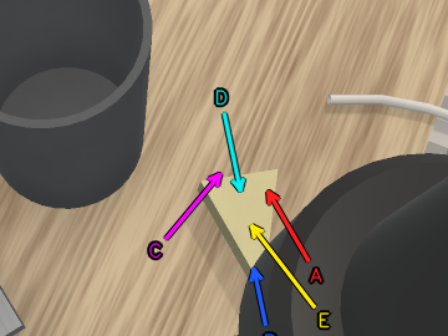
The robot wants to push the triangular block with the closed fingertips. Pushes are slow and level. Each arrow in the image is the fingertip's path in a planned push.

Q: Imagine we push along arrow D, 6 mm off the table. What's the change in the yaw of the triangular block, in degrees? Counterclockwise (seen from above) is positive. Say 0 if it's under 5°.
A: 0

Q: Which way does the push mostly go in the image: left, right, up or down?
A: down

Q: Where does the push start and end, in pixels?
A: From [224, 114] to [240, 190]
